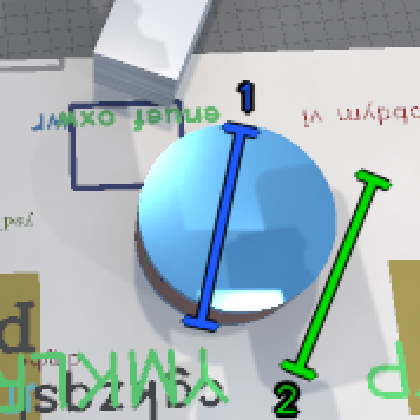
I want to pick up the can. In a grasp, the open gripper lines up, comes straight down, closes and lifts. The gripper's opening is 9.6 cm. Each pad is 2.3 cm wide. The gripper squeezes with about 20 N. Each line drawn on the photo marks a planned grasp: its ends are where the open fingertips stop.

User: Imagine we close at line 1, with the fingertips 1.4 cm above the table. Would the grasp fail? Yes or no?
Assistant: No
